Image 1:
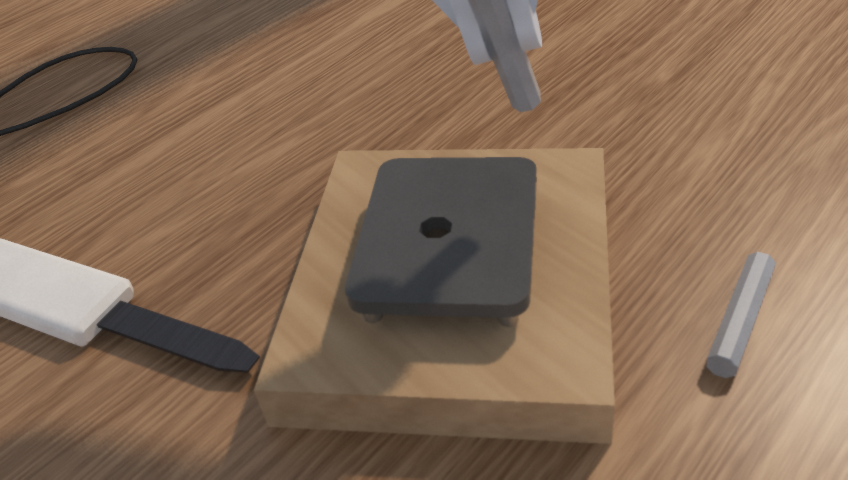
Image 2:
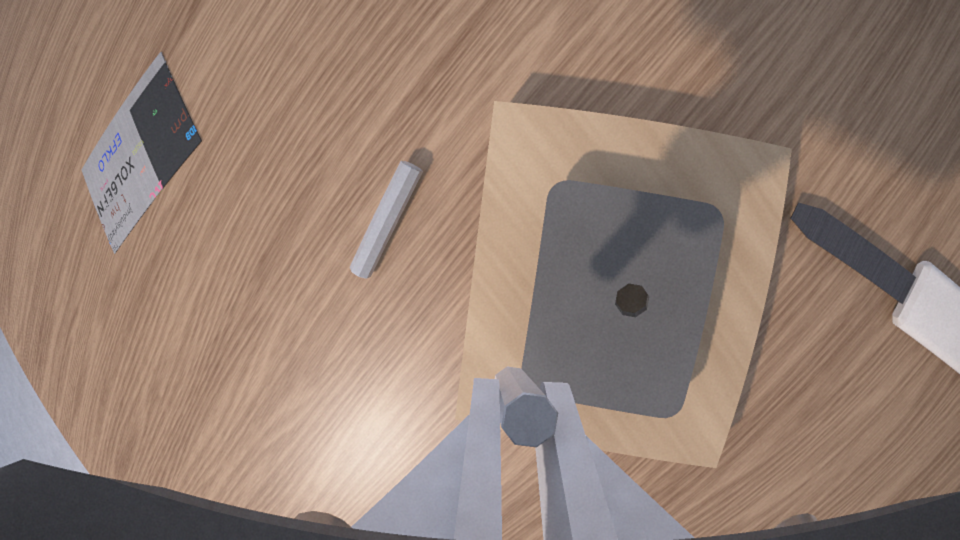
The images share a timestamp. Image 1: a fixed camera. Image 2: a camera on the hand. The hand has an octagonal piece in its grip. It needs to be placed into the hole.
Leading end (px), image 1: (526, 100)
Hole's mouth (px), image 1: (435, 227)
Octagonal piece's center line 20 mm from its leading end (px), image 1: (505, 45)
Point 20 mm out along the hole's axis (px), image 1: (427, 166)
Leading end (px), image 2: (511, 384)
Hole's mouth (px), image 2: (632, 300)
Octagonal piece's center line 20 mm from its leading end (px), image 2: (518, 398)
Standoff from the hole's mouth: 28.1 mm
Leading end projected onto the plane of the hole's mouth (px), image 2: (531, 344)
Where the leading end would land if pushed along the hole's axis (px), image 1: (529, 188)

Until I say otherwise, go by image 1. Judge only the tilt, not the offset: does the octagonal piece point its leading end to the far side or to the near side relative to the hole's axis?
Far side

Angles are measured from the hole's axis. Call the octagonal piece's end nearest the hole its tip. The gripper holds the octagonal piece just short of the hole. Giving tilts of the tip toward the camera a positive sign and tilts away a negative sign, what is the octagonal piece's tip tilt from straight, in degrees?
-16°

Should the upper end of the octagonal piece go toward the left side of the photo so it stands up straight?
No

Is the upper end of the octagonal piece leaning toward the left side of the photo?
Yes

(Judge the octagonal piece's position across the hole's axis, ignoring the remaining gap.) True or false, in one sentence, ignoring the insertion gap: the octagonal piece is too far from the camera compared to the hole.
True, it is too far from the camera.

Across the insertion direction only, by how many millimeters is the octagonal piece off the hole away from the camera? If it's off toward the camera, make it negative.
+13.0 mm

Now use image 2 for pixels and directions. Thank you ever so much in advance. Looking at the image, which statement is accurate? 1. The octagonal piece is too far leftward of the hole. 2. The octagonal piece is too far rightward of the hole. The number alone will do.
1

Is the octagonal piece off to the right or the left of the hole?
It's off to the left.
